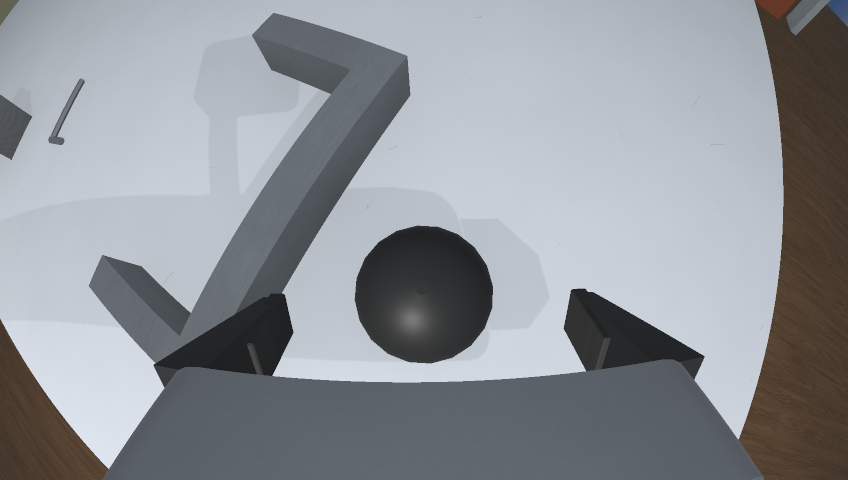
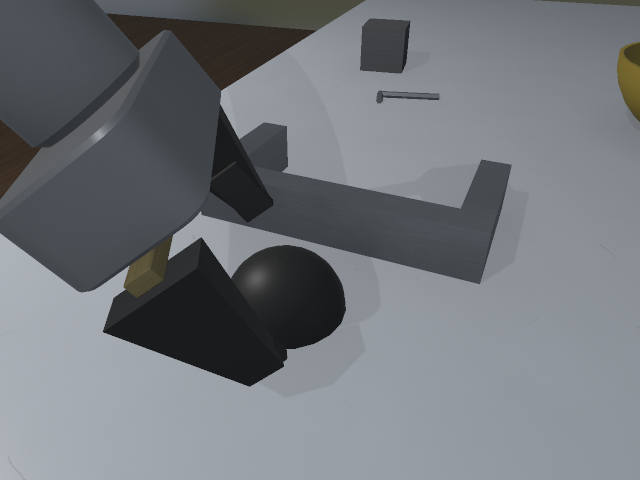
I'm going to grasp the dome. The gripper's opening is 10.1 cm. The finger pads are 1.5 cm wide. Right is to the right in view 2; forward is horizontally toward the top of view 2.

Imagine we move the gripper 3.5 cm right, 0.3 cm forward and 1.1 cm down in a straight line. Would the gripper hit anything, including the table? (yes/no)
yes
